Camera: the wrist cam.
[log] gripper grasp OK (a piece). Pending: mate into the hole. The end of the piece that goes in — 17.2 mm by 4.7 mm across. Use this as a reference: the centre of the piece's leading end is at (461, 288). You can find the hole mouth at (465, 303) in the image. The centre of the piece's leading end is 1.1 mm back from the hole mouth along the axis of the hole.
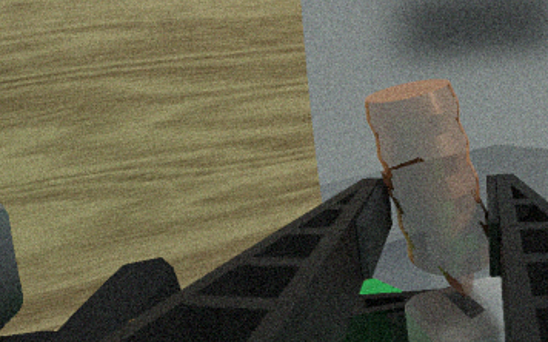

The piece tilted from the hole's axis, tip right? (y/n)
Yes
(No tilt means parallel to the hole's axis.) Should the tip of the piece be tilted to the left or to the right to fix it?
The tip should be tilted to the left.
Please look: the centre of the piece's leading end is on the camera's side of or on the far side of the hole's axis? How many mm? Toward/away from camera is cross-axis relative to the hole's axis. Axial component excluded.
7.3 mm to the far side
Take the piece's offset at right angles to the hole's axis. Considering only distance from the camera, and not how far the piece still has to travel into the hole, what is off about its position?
It is too far from the camera
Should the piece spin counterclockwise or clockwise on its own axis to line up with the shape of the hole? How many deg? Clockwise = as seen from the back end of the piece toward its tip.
1° clockwise
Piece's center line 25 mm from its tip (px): (437, 205)
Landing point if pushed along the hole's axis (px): (461, 292)
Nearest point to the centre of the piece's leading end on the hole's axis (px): (465, 299)
